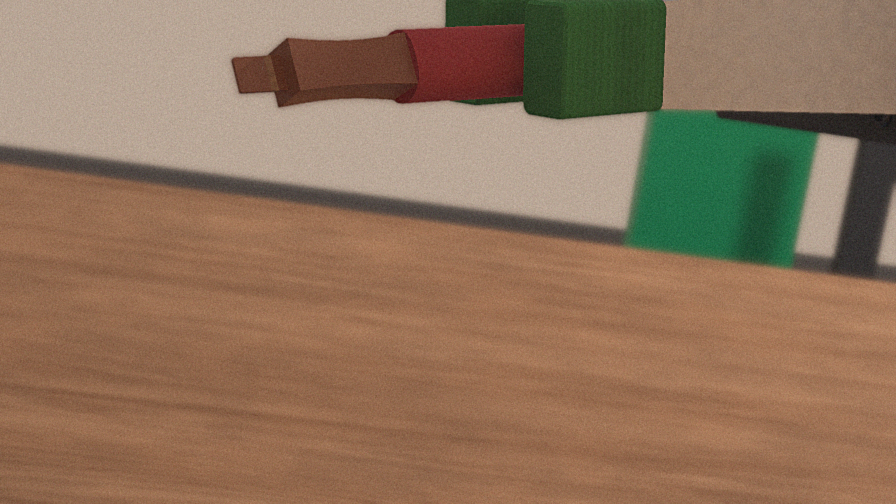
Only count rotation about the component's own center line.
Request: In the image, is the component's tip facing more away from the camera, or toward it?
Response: toward

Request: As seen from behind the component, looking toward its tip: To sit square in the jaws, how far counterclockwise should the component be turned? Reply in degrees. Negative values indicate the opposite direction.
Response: +26.6
